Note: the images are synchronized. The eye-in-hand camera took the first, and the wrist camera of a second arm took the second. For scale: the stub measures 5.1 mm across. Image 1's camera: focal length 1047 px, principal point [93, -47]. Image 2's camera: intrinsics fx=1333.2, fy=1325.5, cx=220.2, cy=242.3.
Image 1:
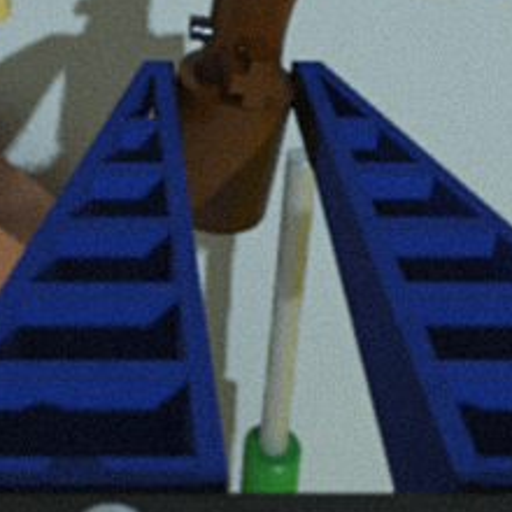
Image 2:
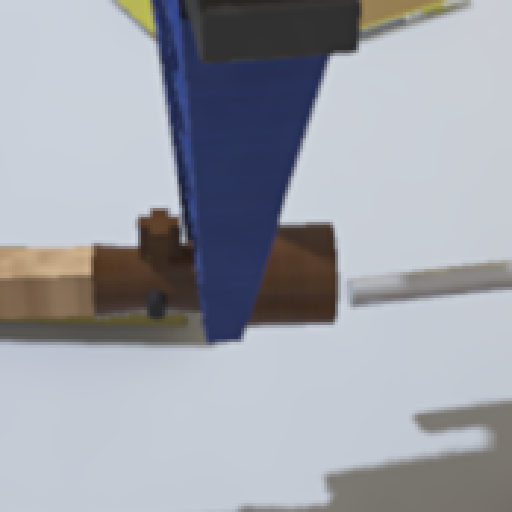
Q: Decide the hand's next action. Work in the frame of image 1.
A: Swing the grasped attachment's back end 7° to the left, pivoting on its leading end. Shift the grasped attachment 12.6 mm to the right and 22.3 mm further from the camera. Then guide it straight on.
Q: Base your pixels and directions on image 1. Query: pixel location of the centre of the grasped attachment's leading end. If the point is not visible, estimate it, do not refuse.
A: [211, 198]
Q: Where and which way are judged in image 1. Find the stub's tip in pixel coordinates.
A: [302, 154]
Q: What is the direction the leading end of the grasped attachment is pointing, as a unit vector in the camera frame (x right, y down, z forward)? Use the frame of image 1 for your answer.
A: [-0.12, 0.90, 0.43]
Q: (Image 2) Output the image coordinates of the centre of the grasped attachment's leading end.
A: [333, 273]
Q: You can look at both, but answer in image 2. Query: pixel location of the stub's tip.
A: [348, 293]
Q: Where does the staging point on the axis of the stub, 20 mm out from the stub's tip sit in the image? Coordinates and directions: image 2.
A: [230, 307]
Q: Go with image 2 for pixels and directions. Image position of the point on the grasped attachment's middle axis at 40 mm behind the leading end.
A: [63, 281]
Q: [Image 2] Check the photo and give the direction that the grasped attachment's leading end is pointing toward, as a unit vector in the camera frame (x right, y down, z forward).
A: [1.00, -0.03, 0.02]
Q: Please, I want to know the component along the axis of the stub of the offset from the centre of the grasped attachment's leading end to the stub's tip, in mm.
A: 6.8 mm
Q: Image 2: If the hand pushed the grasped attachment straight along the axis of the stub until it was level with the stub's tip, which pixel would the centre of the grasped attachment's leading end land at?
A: [378, 268]
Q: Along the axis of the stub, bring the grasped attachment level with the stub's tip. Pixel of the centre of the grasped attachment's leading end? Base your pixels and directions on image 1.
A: [208, 238]
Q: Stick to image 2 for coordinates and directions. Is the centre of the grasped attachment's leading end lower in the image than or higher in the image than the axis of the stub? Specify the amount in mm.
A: Higher, 3.5 mm
